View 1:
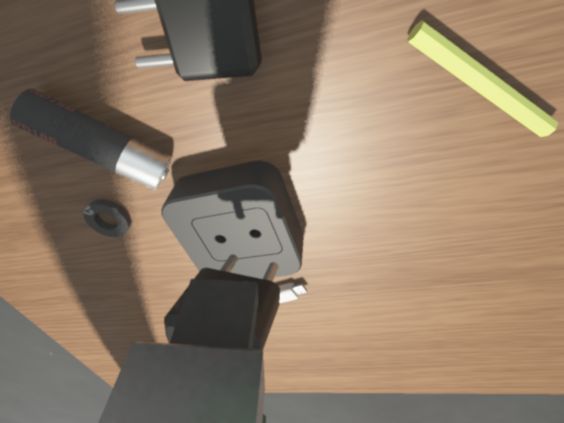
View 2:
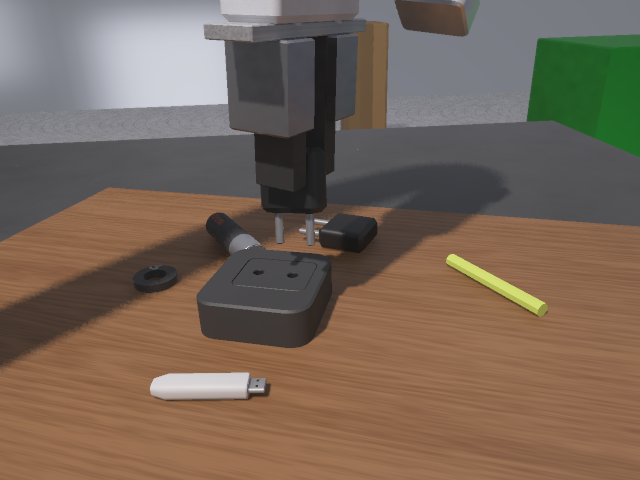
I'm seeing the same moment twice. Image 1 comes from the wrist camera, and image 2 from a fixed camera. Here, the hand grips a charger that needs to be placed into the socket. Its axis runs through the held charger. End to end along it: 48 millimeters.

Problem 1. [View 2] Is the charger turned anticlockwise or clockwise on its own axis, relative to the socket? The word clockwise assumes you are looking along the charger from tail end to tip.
clockwise
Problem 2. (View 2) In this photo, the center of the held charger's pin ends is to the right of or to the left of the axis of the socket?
right
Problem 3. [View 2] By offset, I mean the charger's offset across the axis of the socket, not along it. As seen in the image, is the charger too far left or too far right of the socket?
Too far right
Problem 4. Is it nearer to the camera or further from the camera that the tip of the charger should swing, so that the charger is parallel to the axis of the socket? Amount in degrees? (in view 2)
16° further
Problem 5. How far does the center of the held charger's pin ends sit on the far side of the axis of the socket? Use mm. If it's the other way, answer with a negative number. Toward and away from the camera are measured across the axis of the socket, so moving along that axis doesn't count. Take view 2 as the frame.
-4
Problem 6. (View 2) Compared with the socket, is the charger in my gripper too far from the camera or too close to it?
It's too close to the camera.
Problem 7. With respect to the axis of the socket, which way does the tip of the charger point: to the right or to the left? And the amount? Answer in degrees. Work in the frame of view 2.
1° left
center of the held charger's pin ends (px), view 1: (253, 261)
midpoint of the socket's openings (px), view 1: (237, 236)
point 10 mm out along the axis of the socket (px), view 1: (233, 251)
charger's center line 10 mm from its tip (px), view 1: (246, 274)
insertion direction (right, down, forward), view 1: [0.11, -0.63, 0.77]
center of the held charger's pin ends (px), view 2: (295, 244)
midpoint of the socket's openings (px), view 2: (275, 273)
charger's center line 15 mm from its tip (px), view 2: (294, 215)
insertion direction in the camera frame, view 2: [0.03, 0.91, 0.42]
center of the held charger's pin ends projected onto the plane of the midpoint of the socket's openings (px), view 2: (297, 275)
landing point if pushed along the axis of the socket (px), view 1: (259, 233)
